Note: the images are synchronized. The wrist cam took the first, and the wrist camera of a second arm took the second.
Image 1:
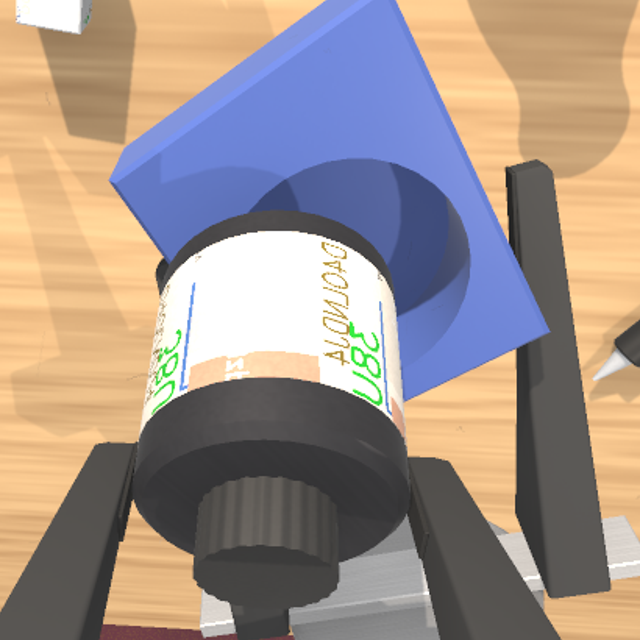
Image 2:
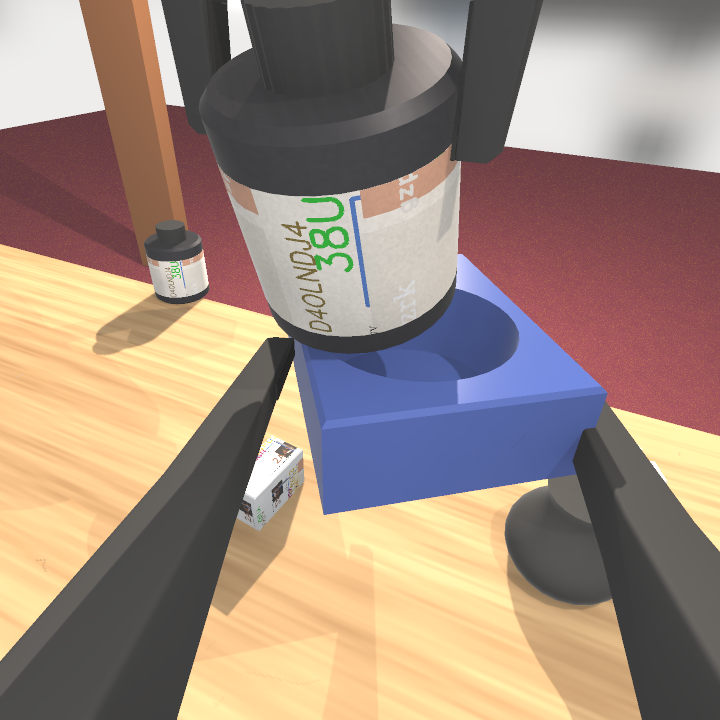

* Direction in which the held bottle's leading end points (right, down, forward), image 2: [0.12, 0.64, 0.76]
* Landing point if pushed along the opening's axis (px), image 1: (274, 283)
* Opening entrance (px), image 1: (344, 282)
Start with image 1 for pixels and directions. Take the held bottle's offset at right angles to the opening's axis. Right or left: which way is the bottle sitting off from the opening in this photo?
left
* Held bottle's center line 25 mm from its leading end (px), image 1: (271, 394)
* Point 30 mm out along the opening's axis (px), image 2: (426, 200)
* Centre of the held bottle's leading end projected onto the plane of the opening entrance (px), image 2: (361, 313)
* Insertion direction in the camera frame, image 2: [-0.02, 0.84, 0.54]
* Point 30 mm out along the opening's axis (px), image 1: (358, 353)
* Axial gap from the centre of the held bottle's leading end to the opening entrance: 7 mm
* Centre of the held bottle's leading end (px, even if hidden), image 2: (361, 288)
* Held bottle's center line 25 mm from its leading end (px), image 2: (347, 199)
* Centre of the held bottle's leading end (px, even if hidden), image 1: (275, 297)
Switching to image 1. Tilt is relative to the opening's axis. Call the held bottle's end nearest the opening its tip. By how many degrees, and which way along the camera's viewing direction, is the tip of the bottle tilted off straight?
18.5° toward the camera
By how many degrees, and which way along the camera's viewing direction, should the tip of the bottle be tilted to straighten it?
18.5° away from the camera
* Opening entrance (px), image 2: (415, 323)
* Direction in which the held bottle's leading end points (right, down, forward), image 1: [0.10, -0.83, 0.55]
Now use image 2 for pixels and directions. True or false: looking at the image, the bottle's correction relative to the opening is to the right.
True
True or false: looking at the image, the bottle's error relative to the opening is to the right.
False
